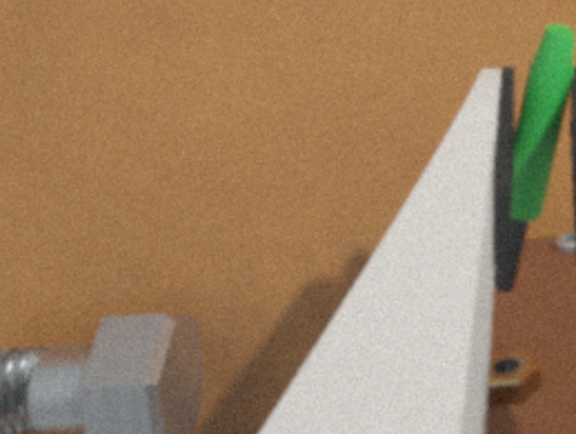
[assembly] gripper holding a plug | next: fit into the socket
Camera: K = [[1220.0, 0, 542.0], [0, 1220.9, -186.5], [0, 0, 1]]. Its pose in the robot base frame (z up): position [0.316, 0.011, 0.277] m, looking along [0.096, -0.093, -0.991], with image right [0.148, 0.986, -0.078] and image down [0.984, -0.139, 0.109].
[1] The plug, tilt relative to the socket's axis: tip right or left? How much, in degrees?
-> 19° left
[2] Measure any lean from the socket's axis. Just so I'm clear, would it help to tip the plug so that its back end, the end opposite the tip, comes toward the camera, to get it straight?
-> No
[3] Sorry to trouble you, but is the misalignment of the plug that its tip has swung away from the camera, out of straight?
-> Yes
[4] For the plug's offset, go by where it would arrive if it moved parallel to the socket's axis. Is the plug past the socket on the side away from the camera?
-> Yes
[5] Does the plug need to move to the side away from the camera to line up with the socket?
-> No
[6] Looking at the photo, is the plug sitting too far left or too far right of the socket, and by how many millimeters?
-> Too far right, 1.4 mm
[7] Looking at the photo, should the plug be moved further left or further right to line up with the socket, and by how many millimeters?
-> Further left, 1.4 mm
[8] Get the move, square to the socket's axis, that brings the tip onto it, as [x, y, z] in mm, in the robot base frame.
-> [0.0, -0.9, 2.8]
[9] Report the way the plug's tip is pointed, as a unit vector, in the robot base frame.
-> [0.93, -0.35, -0.08]
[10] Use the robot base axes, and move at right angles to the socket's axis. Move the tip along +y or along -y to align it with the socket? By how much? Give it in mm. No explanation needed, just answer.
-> 0.9 mm -y
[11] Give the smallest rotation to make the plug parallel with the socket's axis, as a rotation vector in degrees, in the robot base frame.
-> [0, -5, 21]
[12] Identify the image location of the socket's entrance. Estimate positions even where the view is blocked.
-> (506, 366)
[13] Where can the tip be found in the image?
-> (502, 288)
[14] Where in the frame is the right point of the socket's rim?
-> (519, 363)
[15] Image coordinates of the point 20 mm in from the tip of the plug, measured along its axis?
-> (528, 173)
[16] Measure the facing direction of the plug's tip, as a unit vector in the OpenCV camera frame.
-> [-0.20, 0.96, 0.20]
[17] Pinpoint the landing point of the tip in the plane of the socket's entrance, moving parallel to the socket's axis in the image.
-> (513, 355)
